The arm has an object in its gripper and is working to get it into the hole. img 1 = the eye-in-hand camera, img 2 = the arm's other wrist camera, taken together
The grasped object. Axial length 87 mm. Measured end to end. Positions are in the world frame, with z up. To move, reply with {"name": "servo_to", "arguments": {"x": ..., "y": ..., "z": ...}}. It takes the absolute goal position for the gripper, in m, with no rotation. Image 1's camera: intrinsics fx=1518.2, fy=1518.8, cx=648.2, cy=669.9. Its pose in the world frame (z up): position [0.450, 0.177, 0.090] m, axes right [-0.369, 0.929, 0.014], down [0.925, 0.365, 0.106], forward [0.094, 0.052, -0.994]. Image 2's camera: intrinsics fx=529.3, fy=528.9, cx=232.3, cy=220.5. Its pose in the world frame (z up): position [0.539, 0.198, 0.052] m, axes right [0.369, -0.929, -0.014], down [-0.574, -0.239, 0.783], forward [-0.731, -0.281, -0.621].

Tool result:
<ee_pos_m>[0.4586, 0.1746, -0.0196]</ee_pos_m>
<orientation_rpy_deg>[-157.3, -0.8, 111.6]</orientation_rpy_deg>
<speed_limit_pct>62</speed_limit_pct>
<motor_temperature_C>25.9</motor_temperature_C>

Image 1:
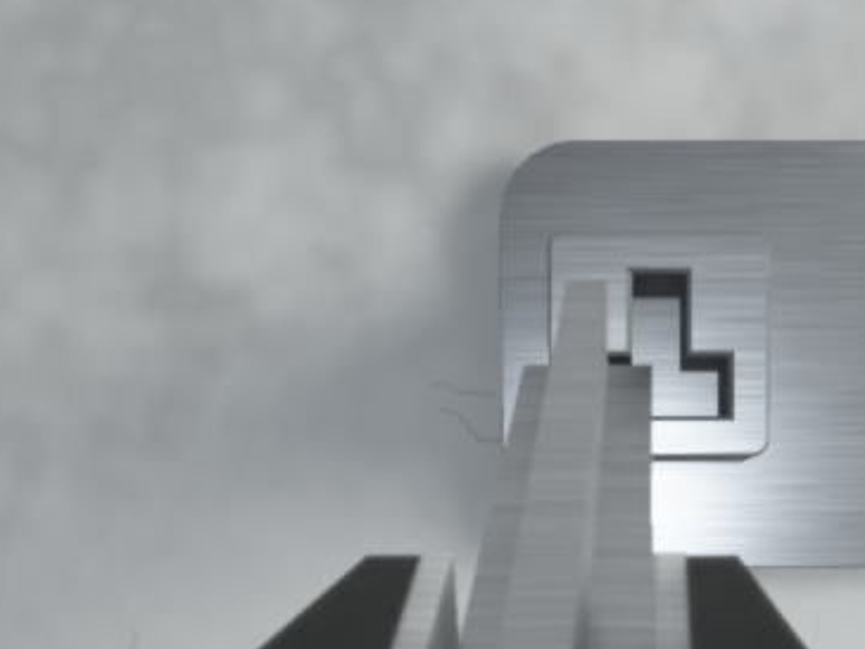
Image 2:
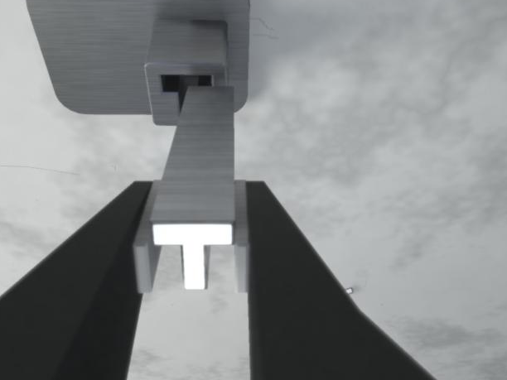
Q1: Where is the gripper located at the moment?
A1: [0.4586, 0.1746, -0.0196]
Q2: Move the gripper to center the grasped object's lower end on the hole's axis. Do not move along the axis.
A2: {"name": "servo_to", "arguments": {"x": 0.4551, "y": 0.1818, "z": -0.0196}}
